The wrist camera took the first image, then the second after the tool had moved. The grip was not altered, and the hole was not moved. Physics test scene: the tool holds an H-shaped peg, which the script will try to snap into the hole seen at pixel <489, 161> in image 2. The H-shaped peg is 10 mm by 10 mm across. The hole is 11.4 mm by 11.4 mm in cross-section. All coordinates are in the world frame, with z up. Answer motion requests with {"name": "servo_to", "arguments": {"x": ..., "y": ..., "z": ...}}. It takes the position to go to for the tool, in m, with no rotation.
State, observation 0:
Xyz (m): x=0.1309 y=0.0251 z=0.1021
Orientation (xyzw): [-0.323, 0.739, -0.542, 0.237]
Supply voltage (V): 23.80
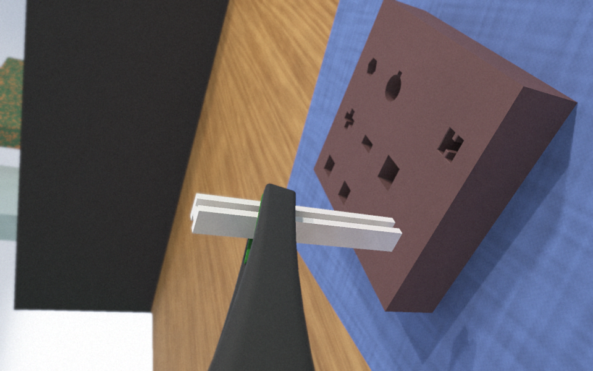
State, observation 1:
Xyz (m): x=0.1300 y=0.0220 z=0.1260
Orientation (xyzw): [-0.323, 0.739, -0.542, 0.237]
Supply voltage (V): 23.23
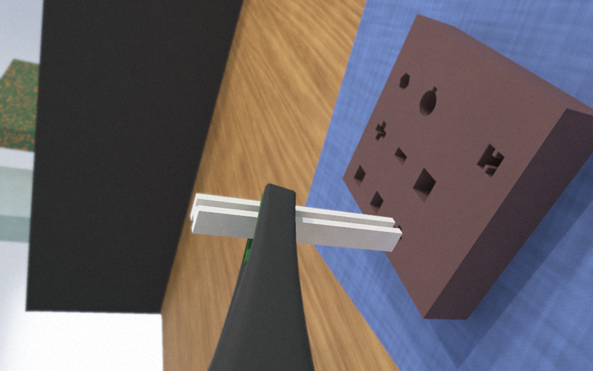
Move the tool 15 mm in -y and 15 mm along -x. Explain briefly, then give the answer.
Now at x=0.1300 y=0.0220 z=0.1260
Move by x=-0.0150 y=-0.0150 z=0.0000
x: 0.1300 - 0.0150 = 0.1150
y: 0.0220 - 0.0150 = 0.0070
z: 0.1260 + 0.0000 = 0.1260
Answer: {"name": "servo_to", "arguments": {"x": 0.1150, "y": 0.0070, "z": 0.1260}}
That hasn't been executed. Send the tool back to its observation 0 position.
{"name": "servo_to", "arguments": {"x": 0.1309, "y": 0.0251, "z": 0.1021}}
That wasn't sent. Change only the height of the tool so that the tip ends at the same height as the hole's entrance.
{"name": "servo_to", "arguments": {"x": 0.1300, "y": 0.0220, "z": 0.0815}}
